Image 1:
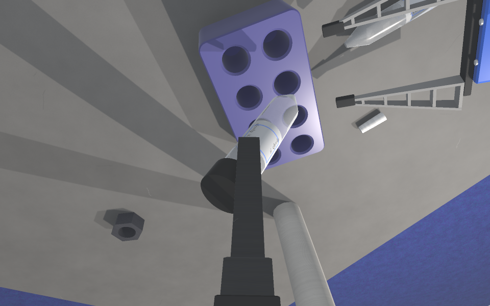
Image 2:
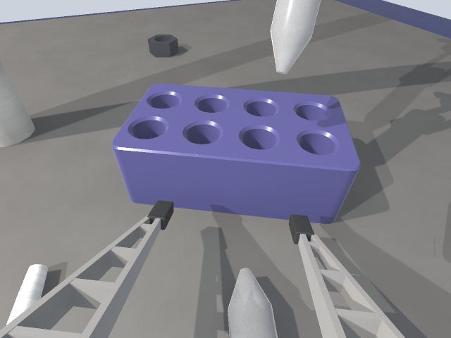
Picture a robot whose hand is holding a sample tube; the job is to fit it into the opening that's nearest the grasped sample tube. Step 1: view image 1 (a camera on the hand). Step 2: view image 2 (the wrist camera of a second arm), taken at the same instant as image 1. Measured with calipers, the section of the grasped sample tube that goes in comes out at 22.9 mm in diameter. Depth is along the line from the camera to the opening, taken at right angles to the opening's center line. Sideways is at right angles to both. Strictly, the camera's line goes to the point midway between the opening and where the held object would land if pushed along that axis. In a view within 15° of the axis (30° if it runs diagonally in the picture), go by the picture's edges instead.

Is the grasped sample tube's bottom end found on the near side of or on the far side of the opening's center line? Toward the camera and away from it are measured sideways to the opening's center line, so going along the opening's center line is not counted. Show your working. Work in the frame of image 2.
Image 2: tip at (281, 72), opening at (259, 136)
Image 1: tip at (292, 97), opening at (286, 84)
Let g be the gap along the axis, d the offset away from image 2's camera, and s the offset to the right in image 2
s ≈ 8.1 mm
In image 2 it looks 37.1 mm out along the axis: 0.81 g + 0.59 d - 0.02 s = 37.1
In image 1 it looks -2.0 mm across the axis (right is positive): -0.94 d + 0.33 s = -2.0
Solving: g = 42.4 mm, d = 5.0 mm
Answer: far side
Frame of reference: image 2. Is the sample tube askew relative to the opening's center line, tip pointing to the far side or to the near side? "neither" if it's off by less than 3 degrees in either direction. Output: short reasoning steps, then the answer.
If it were straight, the sample tube would be seen about 66° from end-on
It's seen about 99° from end-on
Its rear end leans 99 - 66 = 33° to the far side, so its tip points to the near side
Answer: near side
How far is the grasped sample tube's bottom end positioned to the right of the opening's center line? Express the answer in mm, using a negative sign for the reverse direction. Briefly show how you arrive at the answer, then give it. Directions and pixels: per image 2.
Tip at (281, 72), opening at (259, 136)
Gap along the axis ≈ 42.5 mm
Pushed straight in, it lands at (272, 133)
Its miss has a component of 12.2 px right
Scale that way ≈ 1.51 px/mm
Offset = 12.2 / 1.51 = 8.1 mm
Answer: 8.1
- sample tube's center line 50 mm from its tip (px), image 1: (269, 129)
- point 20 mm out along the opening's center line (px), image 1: (292, 92)
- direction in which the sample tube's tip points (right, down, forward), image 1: [0.43, -0.58, 0.69]
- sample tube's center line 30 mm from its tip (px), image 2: (294, 16)
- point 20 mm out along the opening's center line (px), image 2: (262, 110)
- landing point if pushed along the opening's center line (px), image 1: (279, 77)
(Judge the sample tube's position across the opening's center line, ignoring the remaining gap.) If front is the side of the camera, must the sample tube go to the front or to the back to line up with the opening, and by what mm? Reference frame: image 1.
To the back, 9.3 mm.
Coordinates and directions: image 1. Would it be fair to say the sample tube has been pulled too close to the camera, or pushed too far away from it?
pulled
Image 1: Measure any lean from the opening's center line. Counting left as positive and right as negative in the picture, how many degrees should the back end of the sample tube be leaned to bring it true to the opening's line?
-29°
